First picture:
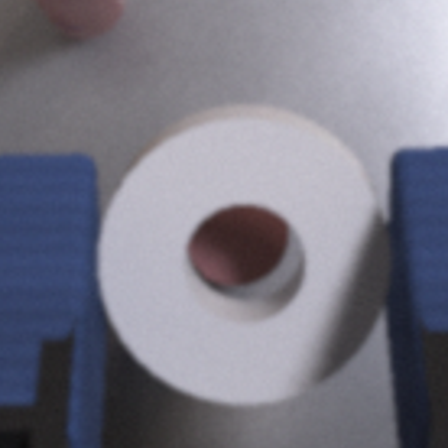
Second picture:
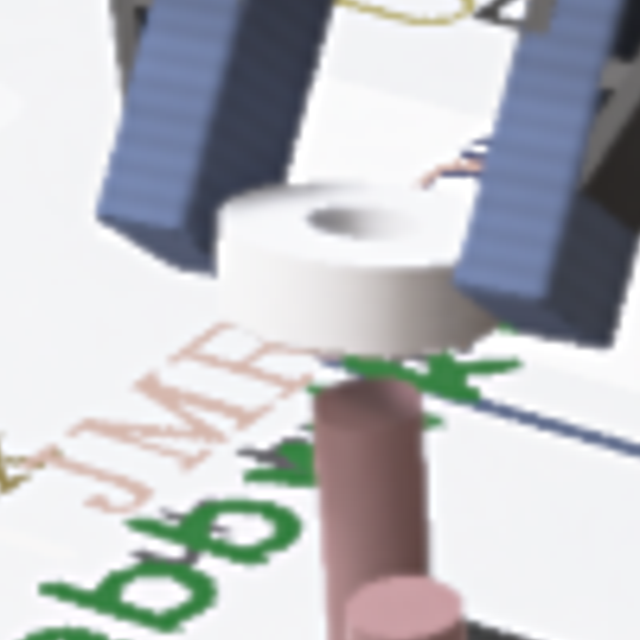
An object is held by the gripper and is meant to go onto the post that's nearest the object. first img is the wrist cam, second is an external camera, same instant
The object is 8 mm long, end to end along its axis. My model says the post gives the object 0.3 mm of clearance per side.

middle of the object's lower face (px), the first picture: (245, 243)
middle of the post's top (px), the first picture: (236, 233)
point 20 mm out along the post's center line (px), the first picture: (236, 230)
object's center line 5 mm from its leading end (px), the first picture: (244, 256)
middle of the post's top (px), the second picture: (367, 403)
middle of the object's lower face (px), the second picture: (360, 313)
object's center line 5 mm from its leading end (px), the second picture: (363, 253)
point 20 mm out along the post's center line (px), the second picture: (354, 182)
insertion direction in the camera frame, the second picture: [0.01, 0.86, 0.52]
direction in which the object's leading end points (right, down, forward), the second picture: [-0.09, 0.94, 0.33]
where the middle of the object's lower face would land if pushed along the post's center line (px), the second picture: (365, 396)
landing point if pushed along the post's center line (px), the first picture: (244, 244)

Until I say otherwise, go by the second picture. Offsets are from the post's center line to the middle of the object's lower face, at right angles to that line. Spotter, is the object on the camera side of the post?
No

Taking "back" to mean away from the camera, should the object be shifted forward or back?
forward

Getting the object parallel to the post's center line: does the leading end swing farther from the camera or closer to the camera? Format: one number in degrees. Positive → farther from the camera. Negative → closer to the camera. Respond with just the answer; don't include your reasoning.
+11.1

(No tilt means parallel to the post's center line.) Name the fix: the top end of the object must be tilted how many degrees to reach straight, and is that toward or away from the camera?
11.1 degrees toward the camera

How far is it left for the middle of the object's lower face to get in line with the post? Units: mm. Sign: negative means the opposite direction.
-0.1

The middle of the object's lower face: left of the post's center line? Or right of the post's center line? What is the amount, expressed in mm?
left, 0.1 mm

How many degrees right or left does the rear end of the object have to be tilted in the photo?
6.4° left.
